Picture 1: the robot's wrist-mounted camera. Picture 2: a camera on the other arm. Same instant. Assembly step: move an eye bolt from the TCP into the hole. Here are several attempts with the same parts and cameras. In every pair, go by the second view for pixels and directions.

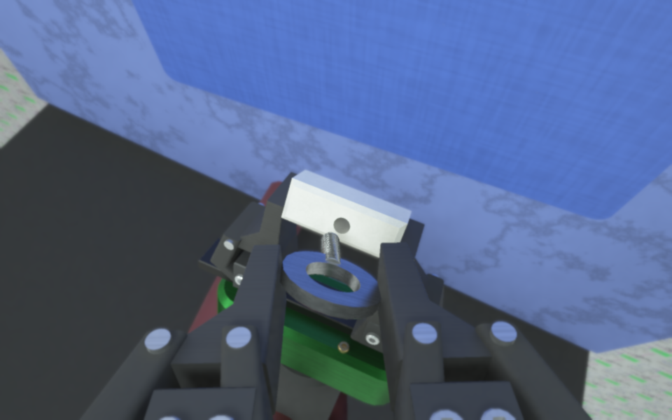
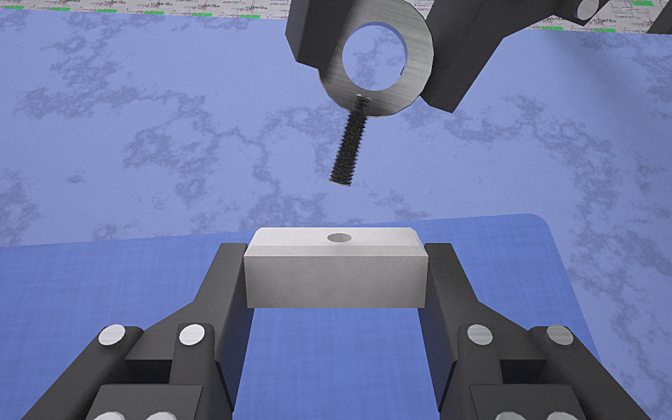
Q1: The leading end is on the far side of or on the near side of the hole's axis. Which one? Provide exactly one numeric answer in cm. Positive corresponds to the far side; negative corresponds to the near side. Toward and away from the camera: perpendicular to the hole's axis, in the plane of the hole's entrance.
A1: 0.00

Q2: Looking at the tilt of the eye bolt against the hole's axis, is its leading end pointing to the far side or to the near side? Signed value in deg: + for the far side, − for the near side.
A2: -6.6

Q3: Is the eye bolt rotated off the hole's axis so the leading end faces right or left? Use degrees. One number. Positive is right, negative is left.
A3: -15.4

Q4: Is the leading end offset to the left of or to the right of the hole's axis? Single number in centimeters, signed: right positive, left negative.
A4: -0.01

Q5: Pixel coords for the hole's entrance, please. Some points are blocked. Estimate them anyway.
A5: (339,237)

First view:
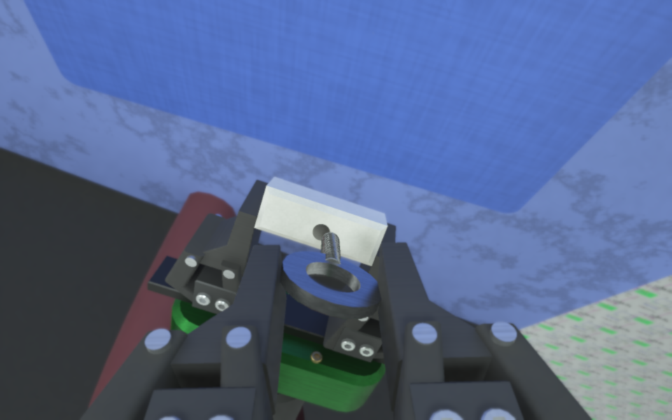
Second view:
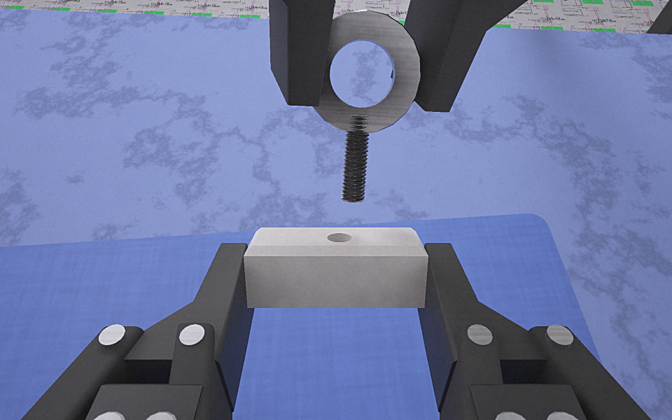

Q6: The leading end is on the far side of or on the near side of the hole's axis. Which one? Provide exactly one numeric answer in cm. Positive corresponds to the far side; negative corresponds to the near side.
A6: +0.20

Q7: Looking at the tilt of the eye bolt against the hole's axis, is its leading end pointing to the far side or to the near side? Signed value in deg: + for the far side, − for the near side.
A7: -1.5

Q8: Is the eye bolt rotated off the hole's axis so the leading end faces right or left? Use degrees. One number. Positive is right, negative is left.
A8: -3.4

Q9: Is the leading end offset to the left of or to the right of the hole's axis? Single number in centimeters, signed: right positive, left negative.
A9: +0.32

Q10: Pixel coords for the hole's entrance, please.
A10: (339,237)

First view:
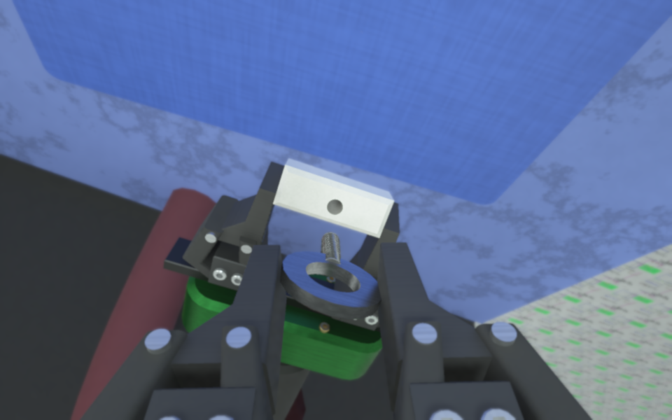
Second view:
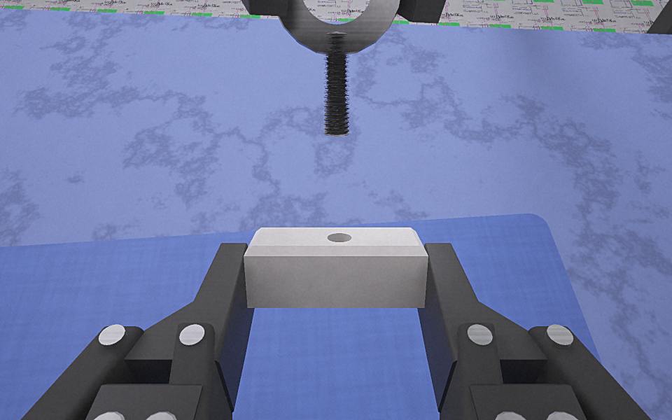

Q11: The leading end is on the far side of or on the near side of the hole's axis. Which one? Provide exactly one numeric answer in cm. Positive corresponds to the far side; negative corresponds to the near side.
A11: -0.38

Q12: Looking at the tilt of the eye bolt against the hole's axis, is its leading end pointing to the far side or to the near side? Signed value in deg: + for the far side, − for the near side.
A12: 0.0

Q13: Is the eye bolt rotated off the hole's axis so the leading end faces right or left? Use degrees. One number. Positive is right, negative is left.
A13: 0.0

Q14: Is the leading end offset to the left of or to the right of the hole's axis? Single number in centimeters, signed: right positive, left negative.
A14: -0.07

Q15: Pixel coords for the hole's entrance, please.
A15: (339,237)

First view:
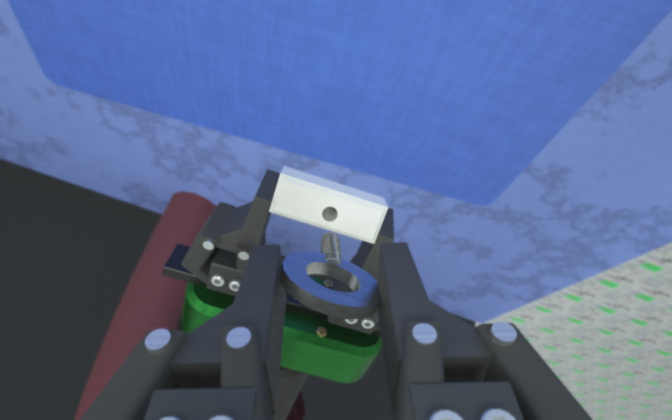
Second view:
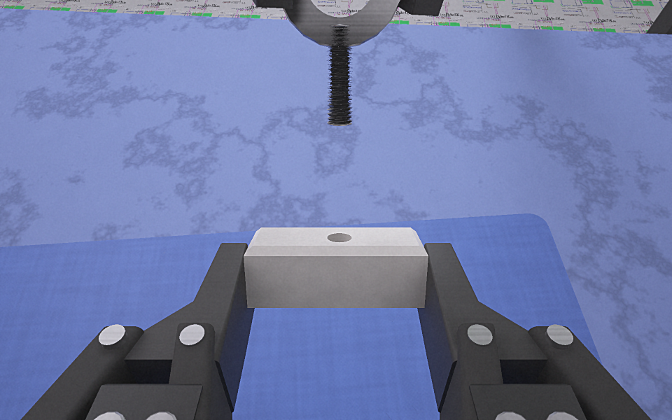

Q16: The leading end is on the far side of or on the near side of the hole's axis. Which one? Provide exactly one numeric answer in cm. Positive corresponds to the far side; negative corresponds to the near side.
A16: 0.00

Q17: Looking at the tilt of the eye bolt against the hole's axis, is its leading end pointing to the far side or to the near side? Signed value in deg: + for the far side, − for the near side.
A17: 0.0

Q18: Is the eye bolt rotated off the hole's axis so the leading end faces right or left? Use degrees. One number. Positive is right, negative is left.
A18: 0.0

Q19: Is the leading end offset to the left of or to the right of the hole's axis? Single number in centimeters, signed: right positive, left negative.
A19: 0.00

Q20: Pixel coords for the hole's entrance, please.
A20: (339,237)
